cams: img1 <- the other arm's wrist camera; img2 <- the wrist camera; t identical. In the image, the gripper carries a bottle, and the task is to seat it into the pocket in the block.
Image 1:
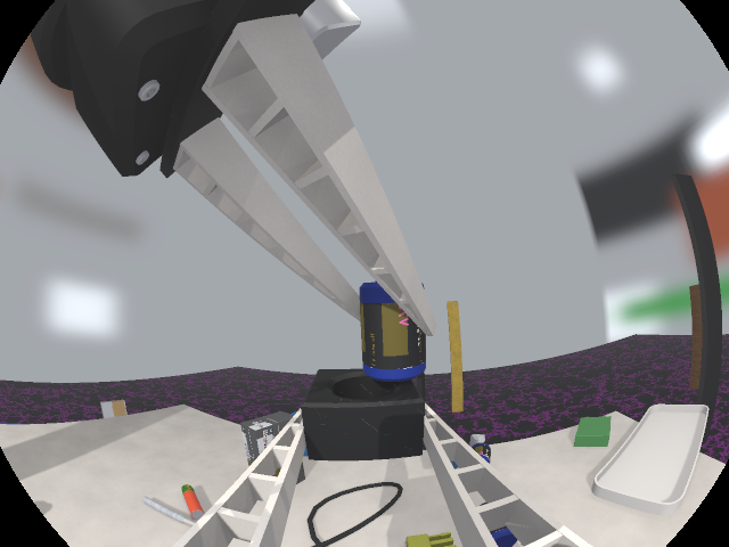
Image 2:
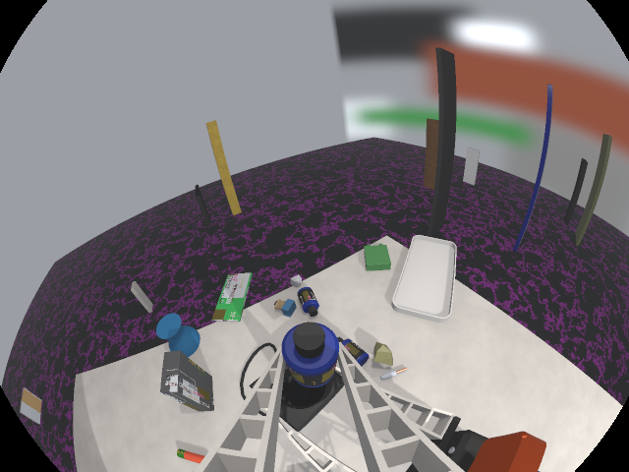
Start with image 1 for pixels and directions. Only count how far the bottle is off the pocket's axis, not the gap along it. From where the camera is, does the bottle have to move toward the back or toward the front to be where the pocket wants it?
front
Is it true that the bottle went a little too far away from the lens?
Yes
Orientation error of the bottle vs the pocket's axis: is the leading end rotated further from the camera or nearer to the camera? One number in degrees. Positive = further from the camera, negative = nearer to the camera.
-1
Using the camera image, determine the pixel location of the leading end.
[394, 372]
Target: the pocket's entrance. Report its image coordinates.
[363, 383]
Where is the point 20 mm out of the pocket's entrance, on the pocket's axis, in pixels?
[362, 341]
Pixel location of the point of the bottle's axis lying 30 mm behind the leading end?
[392, 307]
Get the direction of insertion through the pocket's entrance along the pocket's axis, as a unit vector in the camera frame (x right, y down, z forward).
[0.03, 1.00, -0.07]
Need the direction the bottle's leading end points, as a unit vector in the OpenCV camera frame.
[0.04, 1.00, -0.08]
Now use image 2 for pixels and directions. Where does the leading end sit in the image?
[312, 367]
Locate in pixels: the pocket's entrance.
[299, 384]
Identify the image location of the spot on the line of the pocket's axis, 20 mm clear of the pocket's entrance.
[296, 378]
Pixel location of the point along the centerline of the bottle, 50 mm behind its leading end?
[309, 338]
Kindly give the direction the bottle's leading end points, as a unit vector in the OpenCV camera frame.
[0.01, 0.79, 0.62]
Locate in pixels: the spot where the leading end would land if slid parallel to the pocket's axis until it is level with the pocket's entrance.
[312, 369]
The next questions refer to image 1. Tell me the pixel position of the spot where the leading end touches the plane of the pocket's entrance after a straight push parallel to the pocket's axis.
[394, 380]
